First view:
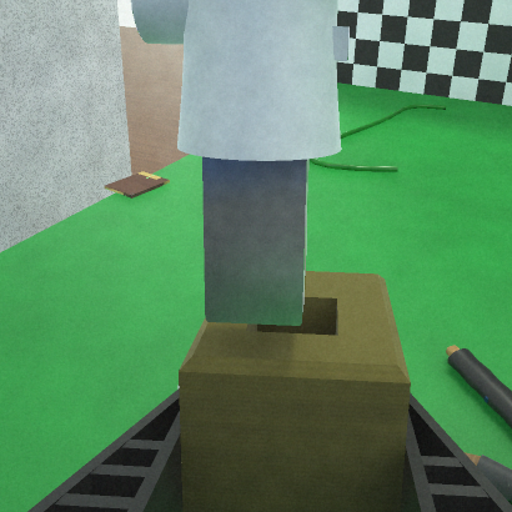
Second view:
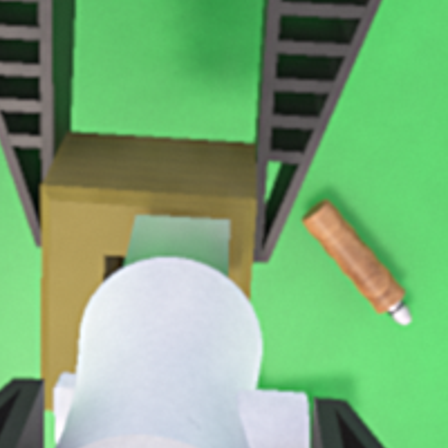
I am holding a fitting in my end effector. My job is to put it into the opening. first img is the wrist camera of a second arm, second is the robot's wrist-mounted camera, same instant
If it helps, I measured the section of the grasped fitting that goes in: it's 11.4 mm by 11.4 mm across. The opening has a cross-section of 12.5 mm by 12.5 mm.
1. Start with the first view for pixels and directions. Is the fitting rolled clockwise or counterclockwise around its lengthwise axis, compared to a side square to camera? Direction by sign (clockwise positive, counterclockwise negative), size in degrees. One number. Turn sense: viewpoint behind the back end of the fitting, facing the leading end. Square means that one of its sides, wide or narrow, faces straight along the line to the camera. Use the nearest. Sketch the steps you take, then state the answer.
Across its leading end, its midline runs from [216, 303] to [301, 306]
Square to the camera, that would run from [215, 305] to [301, 305]
So it's rolled about 6° clockwise
Answer: 6

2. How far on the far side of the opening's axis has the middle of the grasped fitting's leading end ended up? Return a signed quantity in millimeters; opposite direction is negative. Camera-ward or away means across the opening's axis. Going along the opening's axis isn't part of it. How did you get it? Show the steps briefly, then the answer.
The first view: leading end at [258, 305], opening at [294, 313]
The second view: leading end at [181, 257], opening at [149, 300]
Let g be the gap along the axis, d the offset away from the first view's camera, and s the offset to the right in the first view
s ≈ -4.8 mm
In the first view it looks 0.9 mm out along the axis: 0.91 g + 0.42 d + 0.01 s = 0.9
In the second view it looks -5.8 mm out along the axis: 0.49 g + 0.85 d + 0.18 s = -5.8
Solving: g = 5.1 mm, d = -8.7 mm
Answer: -8.7

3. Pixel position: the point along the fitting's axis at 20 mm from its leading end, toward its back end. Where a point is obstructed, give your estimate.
[260, 148]

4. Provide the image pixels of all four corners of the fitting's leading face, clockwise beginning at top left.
[223, 287], [303, 290], [299, 325], [208, 322]

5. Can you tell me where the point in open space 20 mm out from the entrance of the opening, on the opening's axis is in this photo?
[297, 177]

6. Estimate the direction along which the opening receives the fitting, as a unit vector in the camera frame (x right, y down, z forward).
[-0.03, 0.97, 0.25]

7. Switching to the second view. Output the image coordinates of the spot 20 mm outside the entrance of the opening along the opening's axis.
[134, 388]

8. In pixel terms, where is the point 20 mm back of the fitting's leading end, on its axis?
[170, 344]

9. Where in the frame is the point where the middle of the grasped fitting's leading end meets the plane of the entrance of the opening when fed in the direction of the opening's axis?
[183, 239]

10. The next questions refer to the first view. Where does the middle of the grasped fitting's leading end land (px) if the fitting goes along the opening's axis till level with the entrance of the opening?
[258, 342]

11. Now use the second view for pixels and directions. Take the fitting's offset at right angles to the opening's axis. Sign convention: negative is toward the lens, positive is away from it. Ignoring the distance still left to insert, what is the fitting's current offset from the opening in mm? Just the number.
-9.5

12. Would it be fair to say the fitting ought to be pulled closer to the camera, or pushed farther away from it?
pushed
